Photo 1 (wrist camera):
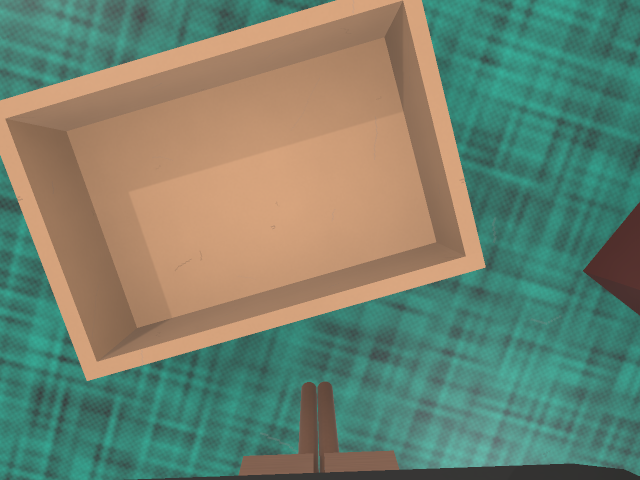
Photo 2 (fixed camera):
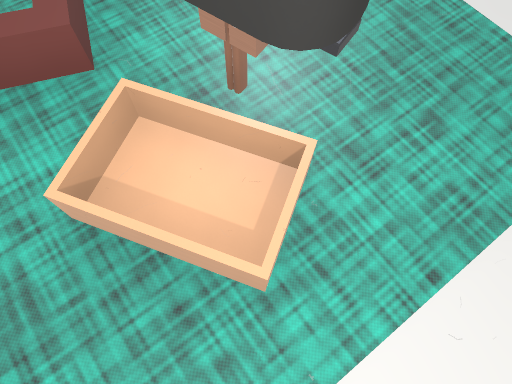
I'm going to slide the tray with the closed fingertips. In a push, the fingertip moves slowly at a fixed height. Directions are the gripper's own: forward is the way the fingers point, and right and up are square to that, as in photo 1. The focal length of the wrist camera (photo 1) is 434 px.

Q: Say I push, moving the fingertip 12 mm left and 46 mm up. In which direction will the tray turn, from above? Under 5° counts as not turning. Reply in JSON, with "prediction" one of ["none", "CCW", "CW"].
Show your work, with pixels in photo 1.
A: The push goes from [317, 396] to [267, 239].
In photo 1, it goes mostly up.
The center of mass is at [252, 188].
The push's line passes through the center of mass.
Pushing up, through the center of mass, slides it with almost no turn.
Answer: {"prediction": "none"}
